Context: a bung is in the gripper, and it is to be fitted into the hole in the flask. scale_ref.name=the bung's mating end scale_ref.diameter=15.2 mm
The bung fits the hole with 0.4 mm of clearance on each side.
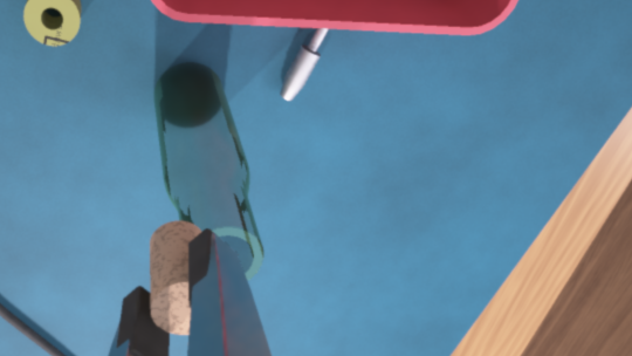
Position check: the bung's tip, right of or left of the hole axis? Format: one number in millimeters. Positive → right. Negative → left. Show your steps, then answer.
Tip at (177, 243), hole at (225, 259)
Gap along the axis ≈ 6.5 mm
Pushed straight in, it lands at (175, 229)
Its miss has a component of 43.4 px left
Scale that way ≈ 3.69 px/mm
Offset = 43.4 / 3.69 = 11.8 mm
Answer: -11.8
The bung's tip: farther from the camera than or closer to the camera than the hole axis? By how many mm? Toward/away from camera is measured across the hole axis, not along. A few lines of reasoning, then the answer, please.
Tip at (177, 243), hole at (225, 259)
Gap along the axis ≈ 6.5 mm
Pushed straight in, it lands at (175, 229)
Its miss has a component of 38.4 px closer to the camera
Scale that way ≈ 2.95 px/mm
Offset = 38.4 / 2.95 = 13.0 mm
Answer: closer, 13.0 mm
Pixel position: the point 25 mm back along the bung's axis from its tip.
(186, 308)
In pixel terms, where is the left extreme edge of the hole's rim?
(196, 264)
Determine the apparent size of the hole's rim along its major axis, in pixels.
58 px
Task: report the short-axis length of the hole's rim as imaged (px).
45 px
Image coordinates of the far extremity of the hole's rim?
(228, 281)
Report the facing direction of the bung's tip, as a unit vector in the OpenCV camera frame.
[-0.11, -0.61, 0.79]
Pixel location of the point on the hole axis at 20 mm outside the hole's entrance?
(235, 307)
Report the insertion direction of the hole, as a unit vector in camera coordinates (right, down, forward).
[-0.11, -0.61, 0.79]
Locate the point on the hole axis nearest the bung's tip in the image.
(228, 273)
